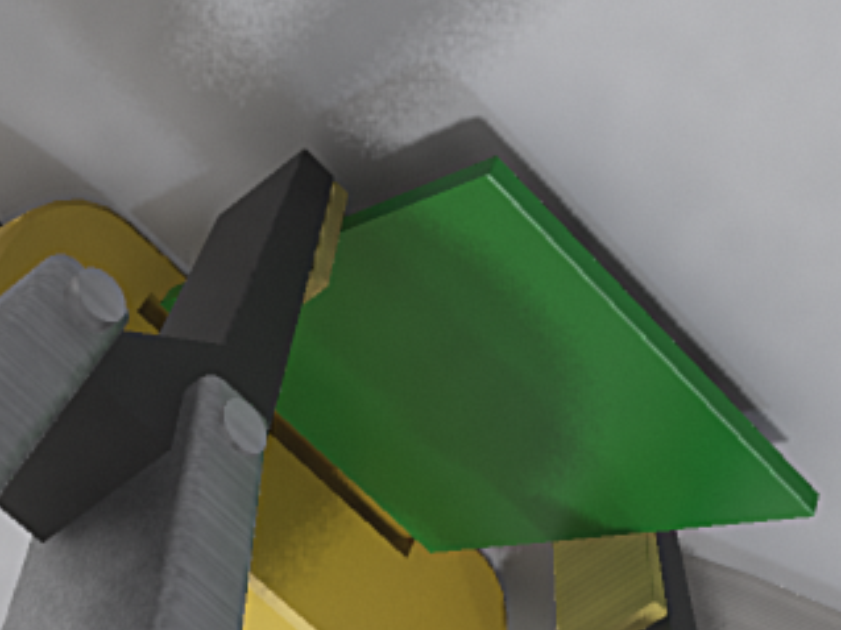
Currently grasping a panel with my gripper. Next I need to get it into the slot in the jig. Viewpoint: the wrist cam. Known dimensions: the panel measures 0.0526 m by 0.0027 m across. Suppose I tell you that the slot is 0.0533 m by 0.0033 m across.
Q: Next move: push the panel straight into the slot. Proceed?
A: Yes. It's lined up and straight, so push it straight in.
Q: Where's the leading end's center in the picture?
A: (303, 424)
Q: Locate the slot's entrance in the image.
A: (282, 429)
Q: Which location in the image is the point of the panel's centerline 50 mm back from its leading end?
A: (563, 365)
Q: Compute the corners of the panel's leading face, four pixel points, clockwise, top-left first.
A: (170, 288), (437, 535), (429, 553), (158, 304)
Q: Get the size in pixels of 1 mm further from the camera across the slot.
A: 6.2
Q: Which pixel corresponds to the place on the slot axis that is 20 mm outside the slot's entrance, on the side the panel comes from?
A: (369, 409)
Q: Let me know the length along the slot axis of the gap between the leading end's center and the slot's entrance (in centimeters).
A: 0.52 cm
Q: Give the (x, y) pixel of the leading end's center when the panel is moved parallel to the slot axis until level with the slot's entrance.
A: (282, 429)
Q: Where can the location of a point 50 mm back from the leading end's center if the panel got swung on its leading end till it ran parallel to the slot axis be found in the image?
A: (564, 366)
